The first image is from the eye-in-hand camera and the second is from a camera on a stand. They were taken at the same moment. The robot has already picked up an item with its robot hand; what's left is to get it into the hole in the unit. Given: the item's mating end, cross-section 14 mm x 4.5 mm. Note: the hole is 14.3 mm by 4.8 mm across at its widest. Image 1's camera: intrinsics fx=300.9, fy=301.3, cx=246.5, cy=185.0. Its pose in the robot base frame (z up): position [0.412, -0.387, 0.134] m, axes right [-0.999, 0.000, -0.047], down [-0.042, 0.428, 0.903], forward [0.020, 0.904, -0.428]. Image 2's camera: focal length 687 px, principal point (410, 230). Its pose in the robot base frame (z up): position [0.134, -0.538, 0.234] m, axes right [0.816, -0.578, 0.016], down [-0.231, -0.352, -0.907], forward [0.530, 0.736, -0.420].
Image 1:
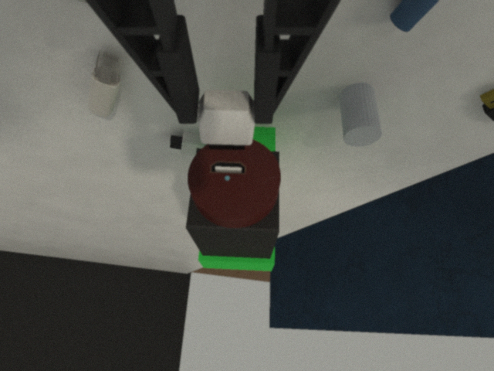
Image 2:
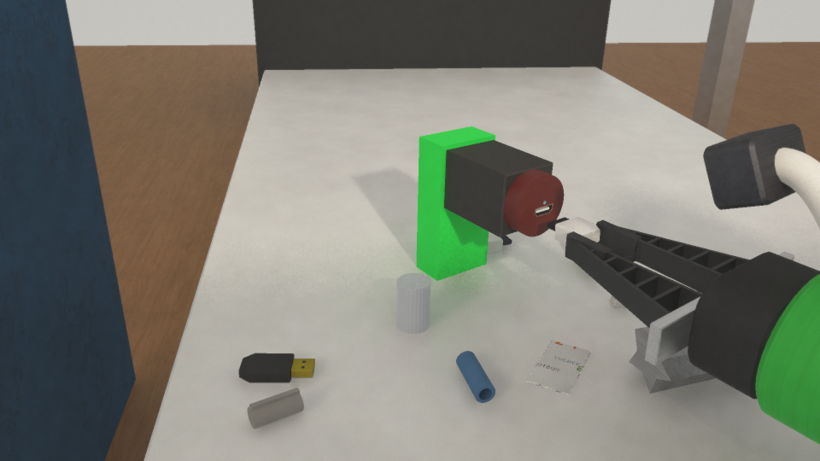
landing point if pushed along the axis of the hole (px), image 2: (543, 217)
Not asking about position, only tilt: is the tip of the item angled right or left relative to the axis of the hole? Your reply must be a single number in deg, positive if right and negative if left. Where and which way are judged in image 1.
-3
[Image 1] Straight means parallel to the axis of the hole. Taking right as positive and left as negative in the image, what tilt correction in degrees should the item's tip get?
3°
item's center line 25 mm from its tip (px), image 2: (586, 236)
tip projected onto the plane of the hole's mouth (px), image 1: (228, 158)
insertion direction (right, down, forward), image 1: [0.00, 0.43, 0.90]
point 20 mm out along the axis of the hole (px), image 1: (225, 141)
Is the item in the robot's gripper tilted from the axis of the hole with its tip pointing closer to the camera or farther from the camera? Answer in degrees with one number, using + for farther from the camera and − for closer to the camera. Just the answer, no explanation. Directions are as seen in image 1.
4
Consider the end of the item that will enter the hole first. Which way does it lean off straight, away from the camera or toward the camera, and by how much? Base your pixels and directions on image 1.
Away from the camera, 4°
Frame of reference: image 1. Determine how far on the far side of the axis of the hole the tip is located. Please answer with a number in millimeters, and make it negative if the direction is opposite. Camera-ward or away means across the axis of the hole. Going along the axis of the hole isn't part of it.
4.6
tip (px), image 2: (555, 223)
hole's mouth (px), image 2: (543, 210)
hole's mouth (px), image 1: (228, 167)
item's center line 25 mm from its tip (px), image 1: (226, 106)
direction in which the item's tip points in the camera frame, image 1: [-0.06, 0.37, 0.93]
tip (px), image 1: (227, 144)
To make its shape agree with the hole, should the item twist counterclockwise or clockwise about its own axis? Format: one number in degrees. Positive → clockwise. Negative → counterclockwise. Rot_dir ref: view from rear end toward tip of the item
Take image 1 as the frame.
3
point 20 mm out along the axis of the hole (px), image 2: (568, 221)
